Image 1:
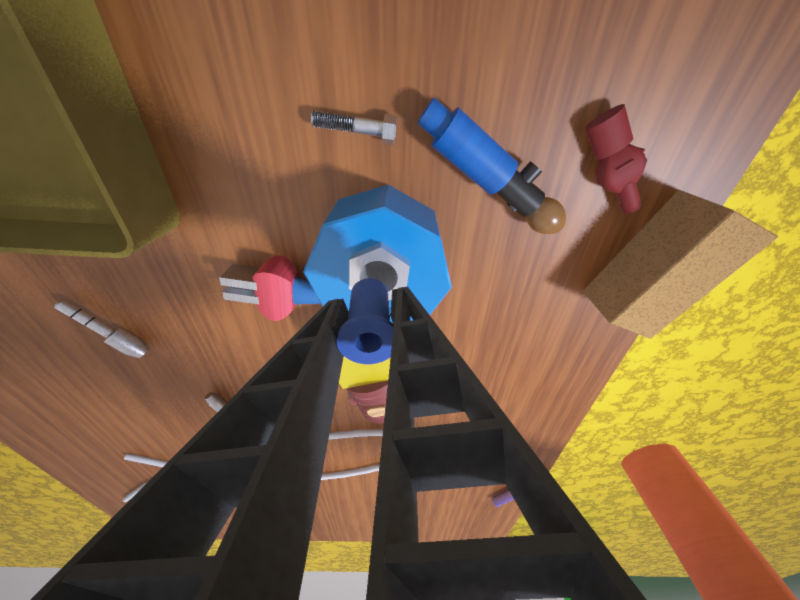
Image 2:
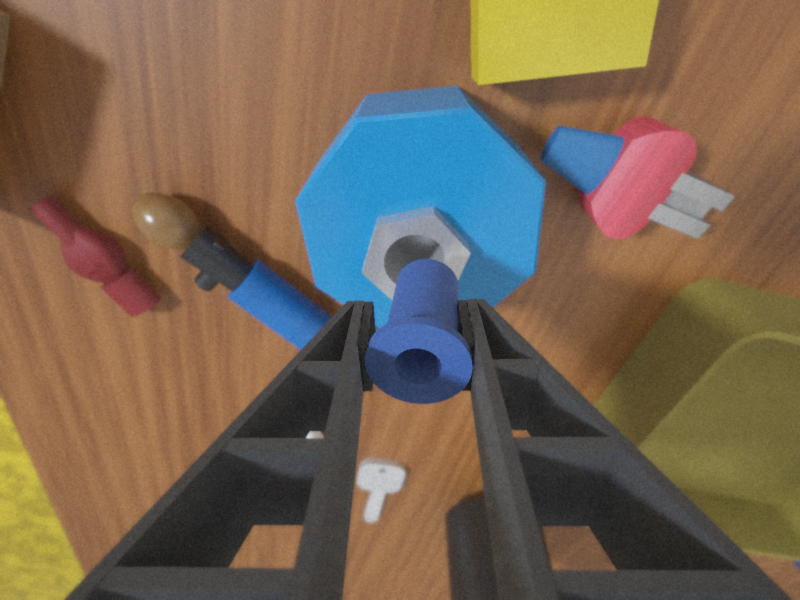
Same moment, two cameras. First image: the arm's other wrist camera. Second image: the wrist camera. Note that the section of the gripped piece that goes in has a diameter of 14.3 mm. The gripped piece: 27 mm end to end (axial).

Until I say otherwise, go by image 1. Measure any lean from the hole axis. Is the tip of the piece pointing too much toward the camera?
No
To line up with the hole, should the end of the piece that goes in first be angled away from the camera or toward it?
toward
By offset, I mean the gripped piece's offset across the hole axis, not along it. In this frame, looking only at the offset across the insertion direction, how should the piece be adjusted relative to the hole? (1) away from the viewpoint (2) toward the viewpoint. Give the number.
2
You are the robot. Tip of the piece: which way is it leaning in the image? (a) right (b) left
b
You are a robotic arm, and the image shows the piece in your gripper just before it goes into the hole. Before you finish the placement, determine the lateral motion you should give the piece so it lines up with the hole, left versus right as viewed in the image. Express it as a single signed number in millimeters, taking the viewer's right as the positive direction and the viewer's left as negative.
+2 mm
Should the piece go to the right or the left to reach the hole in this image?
The right
